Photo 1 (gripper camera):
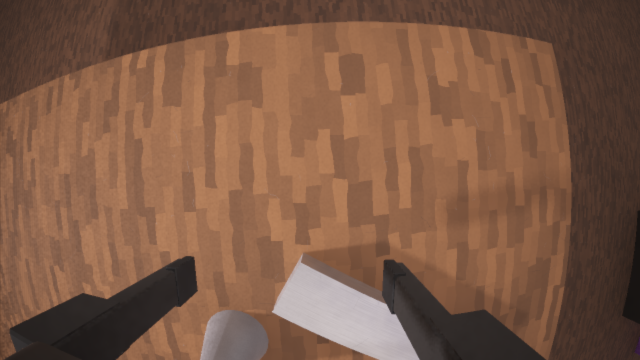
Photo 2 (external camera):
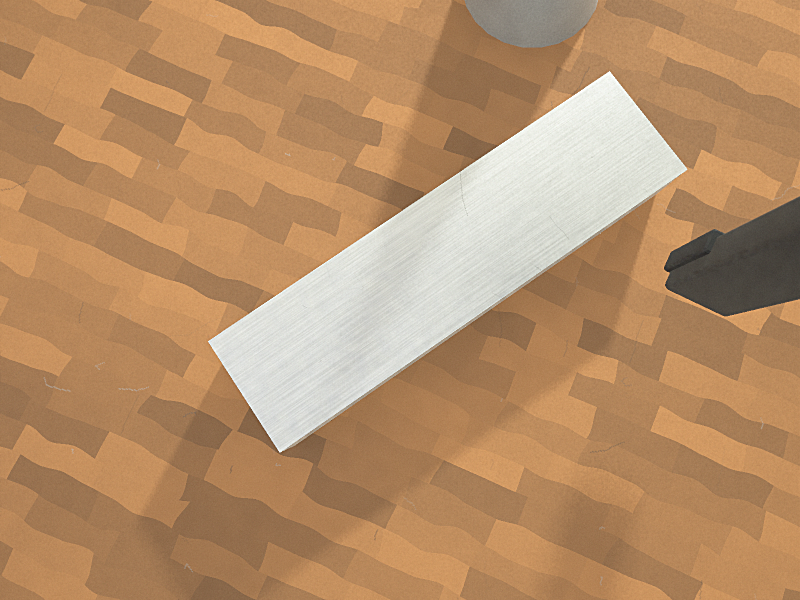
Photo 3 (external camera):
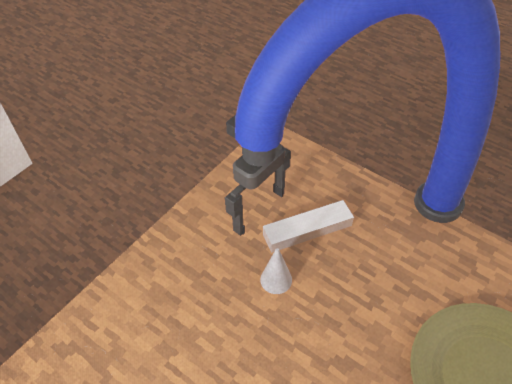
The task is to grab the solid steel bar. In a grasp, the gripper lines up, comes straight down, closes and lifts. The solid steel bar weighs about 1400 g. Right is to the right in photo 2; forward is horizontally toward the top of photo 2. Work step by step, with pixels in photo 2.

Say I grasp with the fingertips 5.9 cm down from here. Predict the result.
Open fingertips: [627, 301] and [734, 63]
Their height above the table: 1.1 cm
Way in: clear.
The fingers overlap it by 1.6 cm from their tips.
They meet a corner or a slope.
That's too steep for friction to hold.
Answer: It slips out as the fingers close.
